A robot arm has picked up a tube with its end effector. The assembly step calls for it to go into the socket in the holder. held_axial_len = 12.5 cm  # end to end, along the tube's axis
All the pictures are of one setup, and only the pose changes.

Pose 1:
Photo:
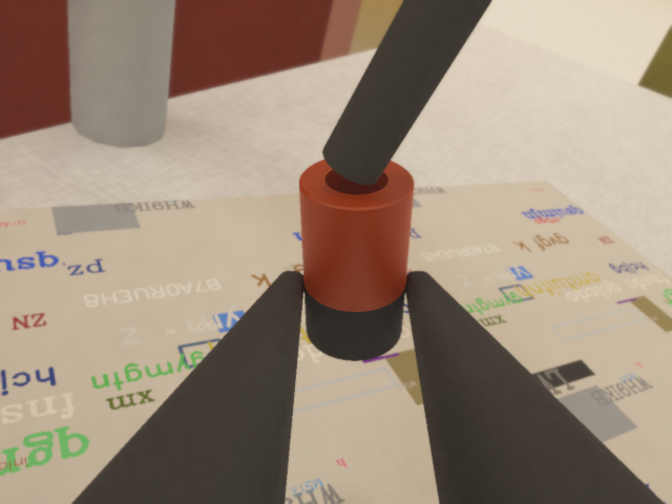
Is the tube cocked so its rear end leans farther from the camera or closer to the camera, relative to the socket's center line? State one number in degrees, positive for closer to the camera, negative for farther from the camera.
4
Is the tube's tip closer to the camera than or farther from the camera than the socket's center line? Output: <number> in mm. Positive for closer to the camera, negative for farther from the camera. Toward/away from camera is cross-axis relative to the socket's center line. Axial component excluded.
1.7
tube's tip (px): (350, 163)
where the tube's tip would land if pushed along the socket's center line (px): (350, 183)
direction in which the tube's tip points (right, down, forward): [-0.45, 0.68, 0.58]

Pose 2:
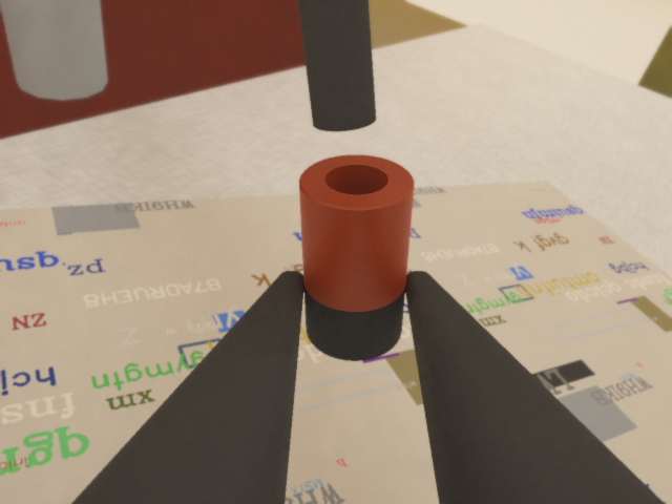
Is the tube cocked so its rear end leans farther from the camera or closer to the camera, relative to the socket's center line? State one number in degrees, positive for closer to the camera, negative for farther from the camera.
-5
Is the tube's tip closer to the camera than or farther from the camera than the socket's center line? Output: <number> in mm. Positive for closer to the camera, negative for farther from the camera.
-2.3
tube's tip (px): (344, 121)
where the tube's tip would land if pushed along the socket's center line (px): (344, 173)
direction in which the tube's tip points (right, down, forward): [0.10, 0.86, 0.50]

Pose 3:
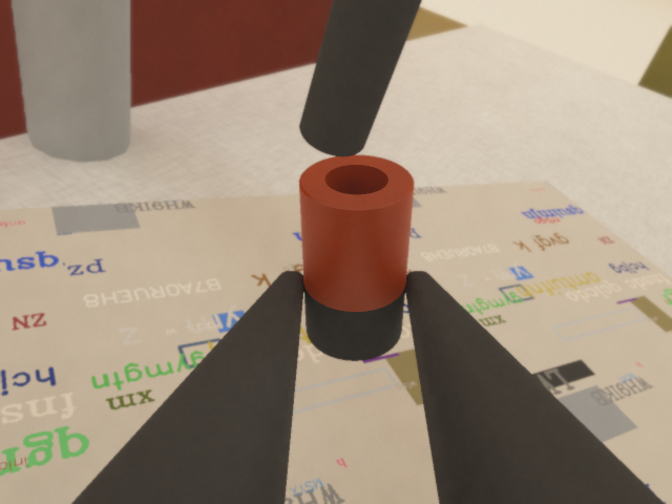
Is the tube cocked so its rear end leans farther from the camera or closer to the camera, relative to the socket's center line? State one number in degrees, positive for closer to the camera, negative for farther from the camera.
15
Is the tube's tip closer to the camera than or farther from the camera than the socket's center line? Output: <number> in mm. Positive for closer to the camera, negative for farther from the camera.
6.6
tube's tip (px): (333, 133)
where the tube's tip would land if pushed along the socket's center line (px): (333, 195)
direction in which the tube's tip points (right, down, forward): [-0.26, 0.61, 0.74]

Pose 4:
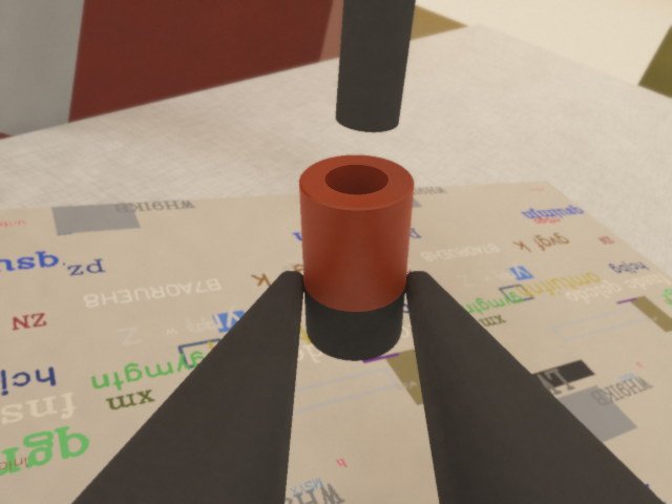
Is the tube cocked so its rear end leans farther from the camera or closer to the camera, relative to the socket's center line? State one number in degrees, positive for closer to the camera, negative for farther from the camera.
0
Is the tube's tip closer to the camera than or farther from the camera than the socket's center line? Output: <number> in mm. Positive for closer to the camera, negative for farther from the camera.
-2.2
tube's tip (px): (367, 119)
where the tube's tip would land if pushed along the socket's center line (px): (365, 173)
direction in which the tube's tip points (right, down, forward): [-0.07, 0.81, 0.58]
